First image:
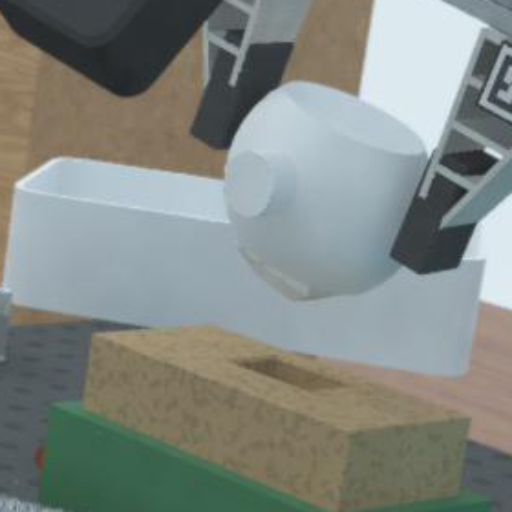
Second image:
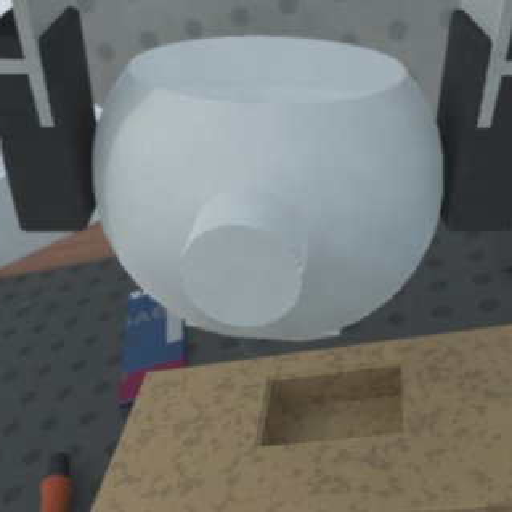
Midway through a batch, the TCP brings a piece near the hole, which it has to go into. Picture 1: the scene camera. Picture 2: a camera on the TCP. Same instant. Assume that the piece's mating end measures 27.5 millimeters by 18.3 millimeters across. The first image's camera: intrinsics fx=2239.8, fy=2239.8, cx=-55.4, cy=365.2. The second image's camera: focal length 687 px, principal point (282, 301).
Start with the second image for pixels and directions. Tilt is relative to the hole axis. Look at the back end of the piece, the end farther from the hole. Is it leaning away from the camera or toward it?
Toward it

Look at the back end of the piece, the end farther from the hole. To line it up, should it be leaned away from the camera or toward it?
Away

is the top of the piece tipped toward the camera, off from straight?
yes

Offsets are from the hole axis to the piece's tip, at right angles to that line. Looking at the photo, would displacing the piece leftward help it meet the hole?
No

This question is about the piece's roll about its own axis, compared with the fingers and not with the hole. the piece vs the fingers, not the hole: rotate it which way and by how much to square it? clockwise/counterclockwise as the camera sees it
counterclockwise, 7°

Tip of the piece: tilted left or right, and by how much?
Left by 15°

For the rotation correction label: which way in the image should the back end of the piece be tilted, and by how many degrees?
Left, 15°

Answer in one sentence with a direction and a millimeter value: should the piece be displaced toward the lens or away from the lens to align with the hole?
It should be displaced 3.9 mm toward the lens.
